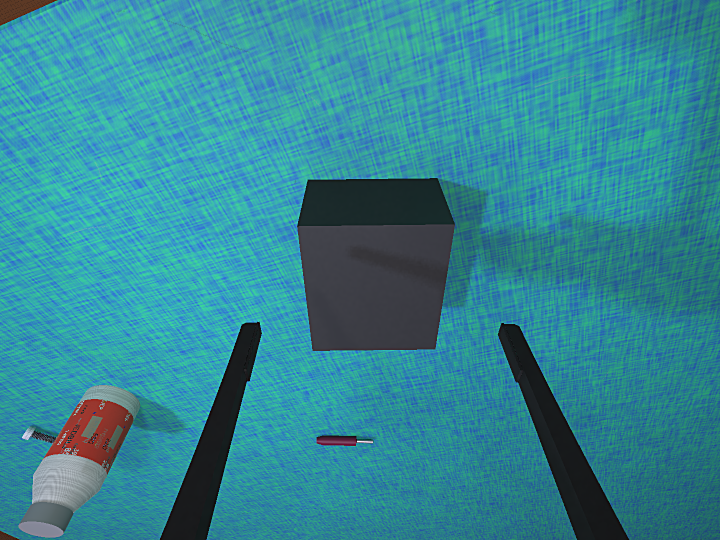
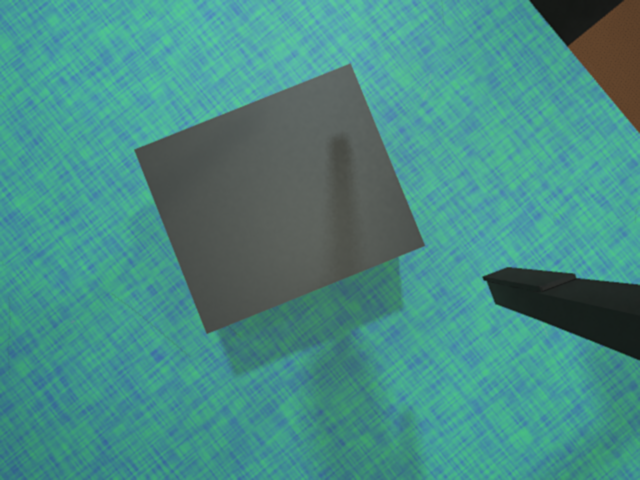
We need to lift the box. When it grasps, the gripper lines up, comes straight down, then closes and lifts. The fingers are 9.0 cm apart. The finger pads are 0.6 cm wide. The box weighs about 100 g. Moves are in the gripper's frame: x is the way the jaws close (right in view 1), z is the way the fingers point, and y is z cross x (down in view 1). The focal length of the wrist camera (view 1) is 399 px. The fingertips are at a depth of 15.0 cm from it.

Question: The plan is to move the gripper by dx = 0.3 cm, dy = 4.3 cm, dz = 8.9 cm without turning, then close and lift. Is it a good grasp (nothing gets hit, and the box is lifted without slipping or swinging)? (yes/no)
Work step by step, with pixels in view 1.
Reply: Open fingertips: (301, 271) and (447, 272)
Their height above the table: 3.3 cm
Way in: clear.
The fingers overlap it by 2.2 cm from their tips.
Width at the pads: 7.9 cm
Once gripped, the pads press on it head-on.
Weight: about 100 g
Center of mass: (373, 267), 0.1 cm horizontally from the middle of where it's gripped
The pads can hold that.
Answer: yes

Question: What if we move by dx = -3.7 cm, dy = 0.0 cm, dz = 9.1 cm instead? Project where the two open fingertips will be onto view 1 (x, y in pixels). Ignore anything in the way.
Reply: (224, 207) and (386, 209)

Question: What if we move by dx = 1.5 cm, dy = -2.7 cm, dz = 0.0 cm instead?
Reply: (294, 271) and (561, 273)

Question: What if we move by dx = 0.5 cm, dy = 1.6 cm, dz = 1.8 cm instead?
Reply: (285, 324) and (491, 325)

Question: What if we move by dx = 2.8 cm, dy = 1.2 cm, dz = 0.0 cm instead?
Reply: (337, 348) and (563, 349)

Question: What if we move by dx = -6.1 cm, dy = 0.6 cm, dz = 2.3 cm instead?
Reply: (130, 298) and (340, 299)

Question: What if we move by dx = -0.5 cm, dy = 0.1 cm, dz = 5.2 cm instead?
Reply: (271, 251) and (457, 252)

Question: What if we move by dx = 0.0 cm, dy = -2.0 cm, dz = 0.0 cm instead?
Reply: (252, 286) and (512, 288)

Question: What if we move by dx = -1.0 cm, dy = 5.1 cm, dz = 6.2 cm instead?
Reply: (276, 311) and (431, 312)
